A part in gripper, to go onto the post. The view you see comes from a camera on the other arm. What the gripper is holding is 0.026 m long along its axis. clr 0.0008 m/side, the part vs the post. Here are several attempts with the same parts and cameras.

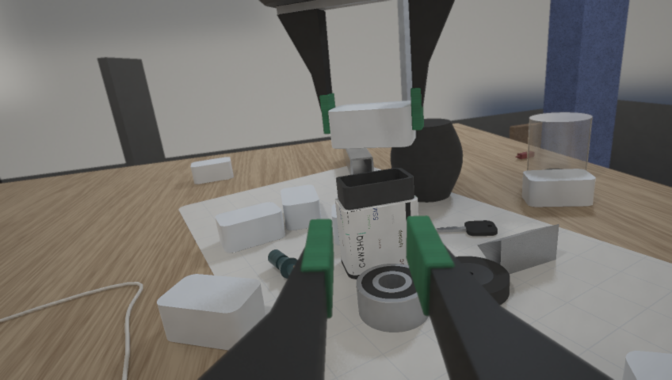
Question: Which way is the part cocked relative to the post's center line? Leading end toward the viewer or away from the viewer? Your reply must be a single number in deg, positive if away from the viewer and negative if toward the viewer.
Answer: 0
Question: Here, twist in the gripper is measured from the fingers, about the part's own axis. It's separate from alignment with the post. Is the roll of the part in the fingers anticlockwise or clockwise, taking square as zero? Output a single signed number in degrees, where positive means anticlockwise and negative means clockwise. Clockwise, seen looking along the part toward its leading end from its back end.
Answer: 0

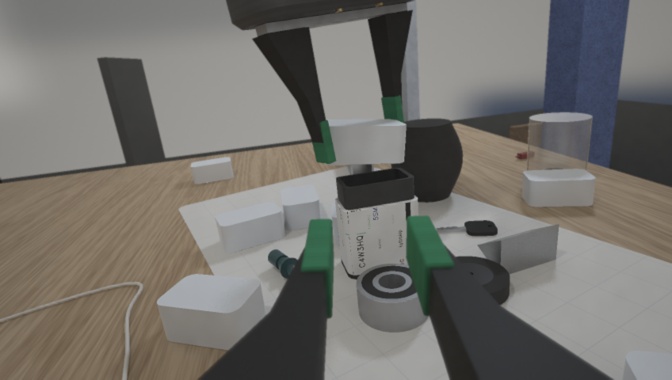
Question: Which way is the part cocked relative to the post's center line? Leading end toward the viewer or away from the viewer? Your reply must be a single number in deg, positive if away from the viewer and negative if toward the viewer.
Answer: -2
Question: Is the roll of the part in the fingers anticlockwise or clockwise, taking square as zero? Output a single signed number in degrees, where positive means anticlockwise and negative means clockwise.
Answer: -32

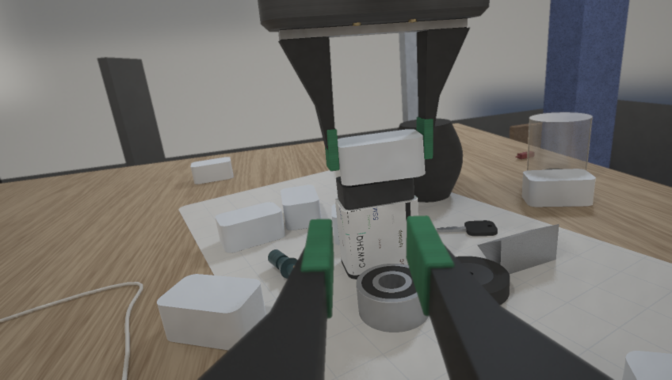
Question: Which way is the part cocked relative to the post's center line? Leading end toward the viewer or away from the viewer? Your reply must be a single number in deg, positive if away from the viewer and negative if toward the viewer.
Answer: -1
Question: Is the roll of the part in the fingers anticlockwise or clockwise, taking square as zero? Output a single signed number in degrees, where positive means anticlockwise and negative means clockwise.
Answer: -11

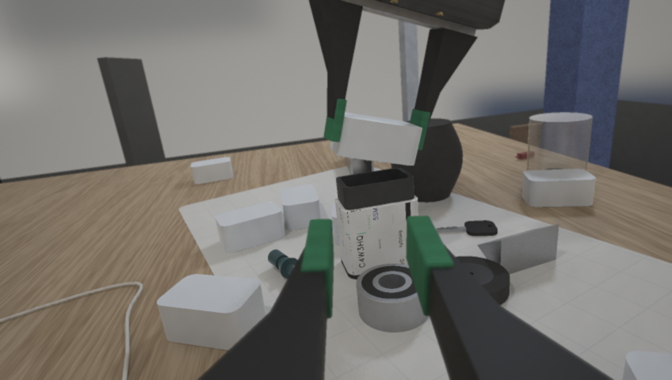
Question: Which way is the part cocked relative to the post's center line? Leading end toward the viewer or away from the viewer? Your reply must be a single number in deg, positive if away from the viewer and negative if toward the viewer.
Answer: -4
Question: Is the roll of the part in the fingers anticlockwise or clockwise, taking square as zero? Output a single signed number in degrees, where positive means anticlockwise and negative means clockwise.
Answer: -12
